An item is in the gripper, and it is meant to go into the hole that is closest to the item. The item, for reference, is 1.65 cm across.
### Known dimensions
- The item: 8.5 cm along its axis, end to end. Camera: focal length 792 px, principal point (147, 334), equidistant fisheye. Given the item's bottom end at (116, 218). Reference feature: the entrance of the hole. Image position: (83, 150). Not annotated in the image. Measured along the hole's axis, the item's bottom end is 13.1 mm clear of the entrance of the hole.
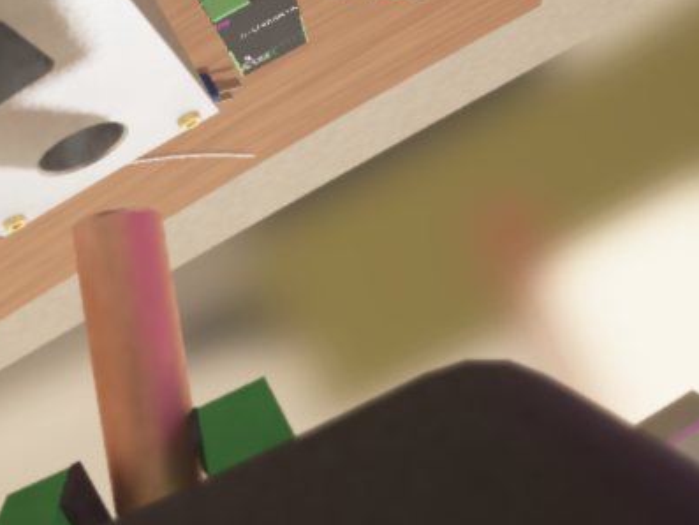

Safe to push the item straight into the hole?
Not yet. Tilt the item's tail end 17° to the right and 3° nearer to the camera, pivoting on its tip. Move the item 3.7 mm nearer to the camera. Then slide it straight in.
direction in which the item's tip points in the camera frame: [-0.16, -0.99, 0.07]
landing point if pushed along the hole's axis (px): (86, 156)
